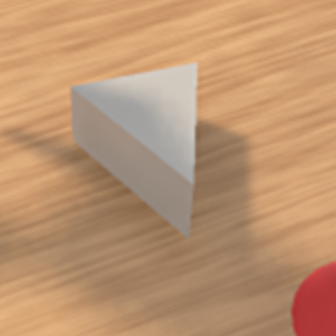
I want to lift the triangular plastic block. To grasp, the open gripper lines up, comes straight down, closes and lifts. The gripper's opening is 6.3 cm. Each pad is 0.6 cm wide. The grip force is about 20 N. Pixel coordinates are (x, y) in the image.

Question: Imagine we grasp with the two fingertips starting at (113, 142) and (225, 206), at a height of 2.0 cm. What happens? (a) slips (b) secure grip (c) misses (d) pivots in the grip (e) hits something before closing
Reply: e
